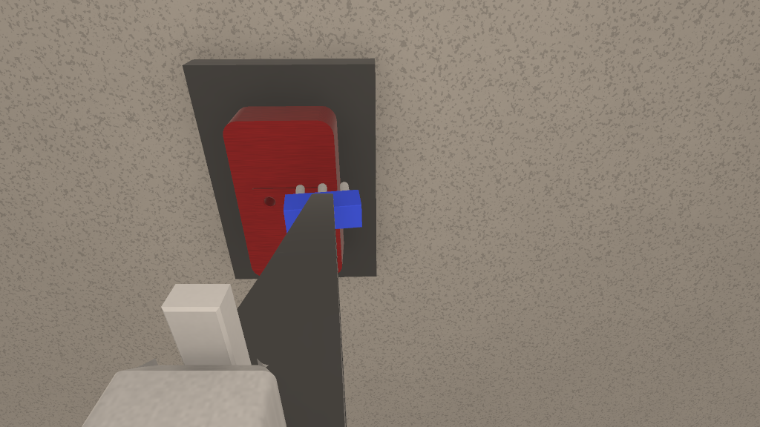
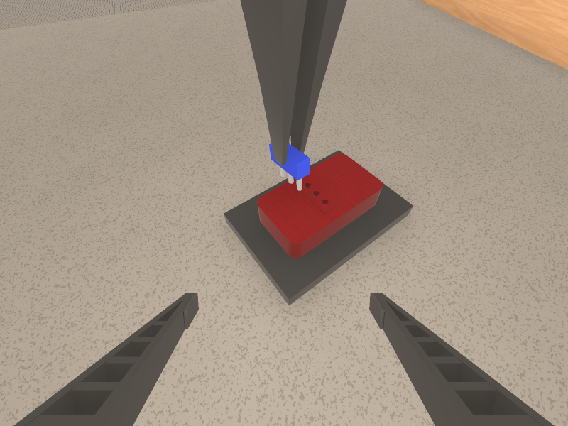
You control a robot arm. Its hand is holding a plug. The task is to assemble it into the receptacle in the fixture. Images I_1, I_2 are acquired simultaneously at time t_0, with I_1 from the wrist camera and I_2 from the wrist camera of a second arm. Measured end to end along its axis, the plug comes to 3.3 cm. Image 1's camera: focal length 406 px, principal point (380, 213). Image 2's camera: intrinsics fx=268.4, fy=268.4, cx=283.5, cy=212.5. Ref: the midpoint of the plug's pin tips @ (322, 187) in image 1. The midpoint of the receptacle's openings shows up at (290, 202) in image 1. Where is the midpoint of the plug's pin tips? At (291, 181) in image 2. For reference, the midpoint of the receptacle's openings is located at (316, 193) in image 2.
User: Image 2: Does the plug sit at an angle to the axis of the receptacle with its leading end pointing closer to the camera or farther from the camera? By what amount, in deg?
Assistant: closer, 5°
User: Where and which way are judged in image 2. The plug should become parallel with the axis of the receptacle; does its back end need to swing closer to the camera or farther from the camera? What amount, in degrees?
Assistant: closer, 5°
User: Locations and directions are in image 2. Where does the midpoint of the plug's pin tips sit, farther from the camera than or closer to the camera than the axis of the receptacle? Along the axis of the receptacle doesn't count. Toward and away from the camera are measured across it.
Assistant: farther
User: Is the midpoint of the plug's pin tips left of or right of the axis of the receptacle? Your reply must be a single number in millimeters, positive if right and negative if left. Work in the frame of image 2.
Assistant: -22.5
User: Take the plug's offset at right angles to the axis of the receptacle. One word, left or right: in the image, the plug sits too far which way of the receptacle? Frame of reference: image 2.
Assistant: left
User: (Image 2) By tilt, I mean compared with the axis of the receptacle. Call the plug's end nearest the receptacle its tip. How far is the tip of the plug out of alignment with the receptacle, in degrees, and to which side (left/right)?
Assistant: 4 degrees, right
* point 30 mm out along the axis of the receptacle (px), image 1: (281, 231)
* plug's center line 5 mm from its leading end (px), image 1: (322, 191)
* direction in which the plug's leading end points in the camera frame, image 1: [-0.14, -0.53, 0.84]
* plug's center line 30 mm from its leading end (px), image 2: (288, 153)
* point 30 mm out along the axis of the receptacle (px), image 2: (319, 168)
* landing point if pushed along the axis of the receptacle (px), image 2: (291, 186)
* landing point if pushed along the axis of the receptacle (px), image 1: (323, 182)
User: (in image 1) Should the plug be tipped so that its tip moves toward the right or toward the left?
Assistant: Its tip should move toward the right.
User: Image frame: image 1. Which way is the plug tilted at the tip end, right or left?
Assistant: Left
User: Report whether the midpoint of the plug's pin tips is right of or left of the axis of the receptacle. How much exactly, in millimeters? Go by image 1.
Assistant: right, 15.2 mm
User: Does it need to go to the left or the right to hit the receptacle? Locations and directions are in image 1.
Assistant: left
